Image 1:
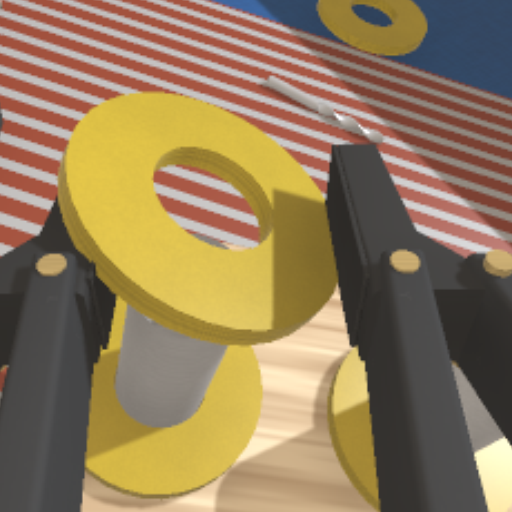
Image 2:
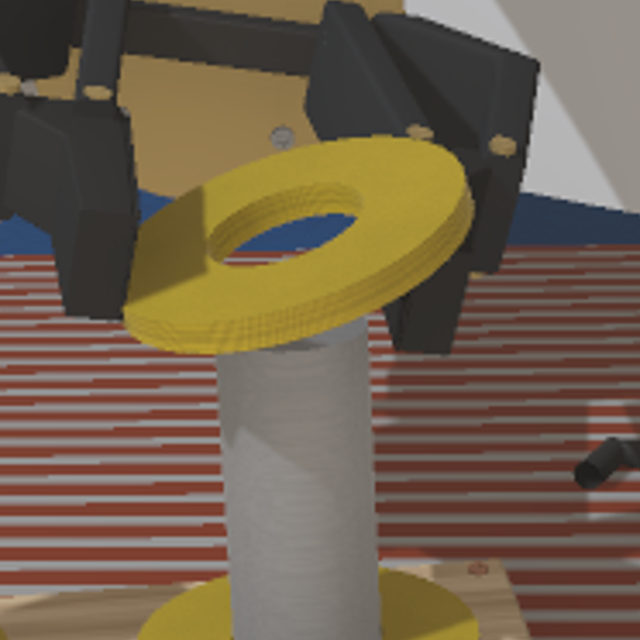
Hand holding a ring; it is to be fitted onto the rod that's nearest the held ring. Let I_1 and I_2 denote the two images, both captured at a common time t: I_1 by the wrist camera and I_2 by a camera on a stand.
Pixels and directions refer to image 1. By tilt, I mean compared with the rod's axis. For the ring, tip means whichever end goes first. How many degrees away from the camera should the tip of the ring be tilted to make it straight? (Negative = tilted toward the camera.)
10°
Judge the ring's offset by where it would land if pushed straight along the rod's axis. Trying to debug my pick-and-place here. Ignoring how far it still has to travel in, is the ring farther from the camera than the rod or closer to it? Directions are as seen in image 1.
Farther
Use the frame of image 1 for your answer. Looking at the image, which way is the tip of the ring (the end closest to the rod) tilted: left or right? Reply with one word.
left
